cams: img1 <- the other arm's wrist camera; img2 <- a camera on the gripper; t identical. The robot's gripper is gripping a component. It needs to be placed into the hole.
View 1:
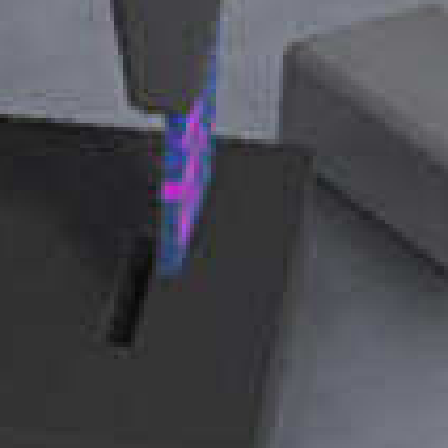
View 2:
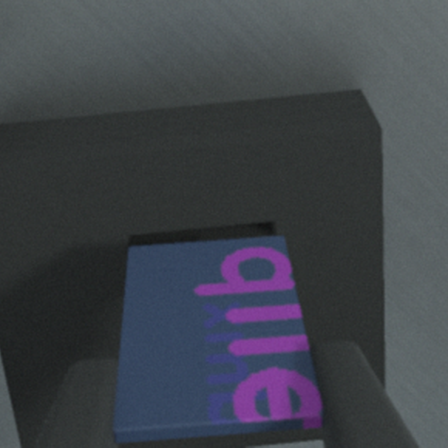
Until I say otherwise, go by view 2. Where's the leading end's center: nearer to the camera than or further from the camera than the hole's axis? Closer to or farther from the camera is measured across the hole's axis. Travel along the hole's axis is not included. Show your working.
View 2: leading end at (206, 246), hole at (200, 237)
View 1: leading end at (185, 223), hole at (132, 286)
Let g be the gap along the axis, d the offset away from view 2's camera, and s the offset to the right in view 2
s ≈ 0.9 mm
In view 2 it looks 1.3 mm out along the axis: 0.61 g + 0.79 d = 1.3
In view 1 it looks 7.4 mm out along the axis: 0.86 g + 0.08 d - 0.51 s = 7.4
Solving: g = 9.7 mm, d = -5.8 mm
Final answer: Nearer

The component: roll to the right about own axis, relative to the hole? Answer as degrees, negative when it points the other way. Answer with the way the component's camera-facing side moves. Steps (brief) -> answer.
Across its leading end, its midline runs from (129, 251) to (283, 240)
Matched to the hole, that would run from (129, 253) to (283, 238)
So it's rolled about 2° to the right
Final answer: 2
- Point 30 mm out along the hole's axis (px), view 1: (142, 50)
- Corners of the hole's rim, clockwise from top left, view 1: (135, 231), (160, 234), (129, 344), (103, 342)
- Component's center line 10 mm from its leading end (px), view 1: (189, 144)
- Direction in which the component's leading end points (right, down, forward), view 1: [-0.03, 0.81, 0.59]
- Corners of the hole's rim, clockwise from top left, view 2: (127, 237), (272, 223), (273, 237), (129, 251)
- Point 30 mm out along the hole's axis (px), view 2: (208, 384)
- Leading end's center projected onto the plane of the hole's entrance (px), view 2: (204, 208)
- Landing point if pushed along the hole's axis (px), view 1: (180, 297)

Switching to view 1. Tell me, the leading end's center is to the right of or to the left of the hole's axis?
Right
